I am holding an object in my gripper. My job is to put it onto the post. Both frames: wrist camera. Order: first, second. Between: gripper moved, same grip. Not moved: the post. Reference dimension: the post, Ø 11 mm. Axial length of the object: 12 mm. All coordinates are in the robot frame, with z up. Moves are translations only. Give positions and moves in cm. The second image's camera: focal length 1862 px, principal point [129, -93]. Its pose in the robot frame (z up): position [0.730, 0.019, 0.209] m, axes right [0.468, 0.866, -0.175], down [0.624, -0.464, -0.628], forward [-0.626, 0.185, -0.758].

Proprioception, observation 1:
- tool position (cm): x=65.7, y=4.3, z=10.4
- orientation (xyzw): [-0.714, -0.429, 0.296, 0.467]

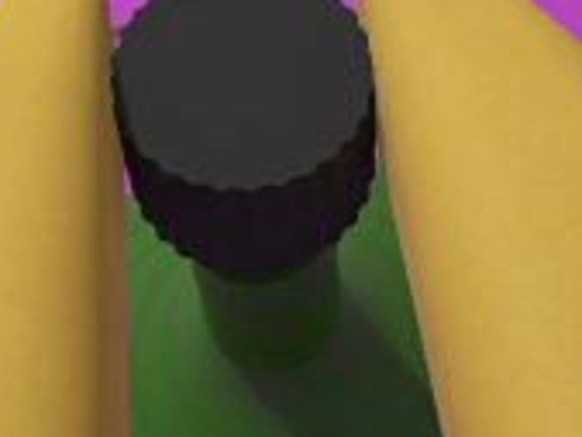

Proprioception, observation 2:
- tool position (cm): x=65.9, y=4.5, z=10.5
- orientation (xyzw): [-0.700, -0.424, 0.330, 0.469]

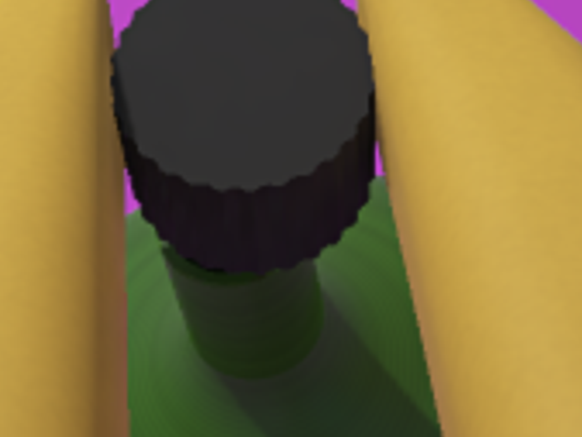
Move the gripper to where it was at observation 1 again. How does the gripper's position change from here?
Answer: x=-0.2, y=-0.2, z=-0.1

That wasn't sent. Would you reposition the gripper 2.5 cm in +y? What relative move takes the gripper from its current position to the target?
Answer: x=0.0, y=2.5, z=0.0
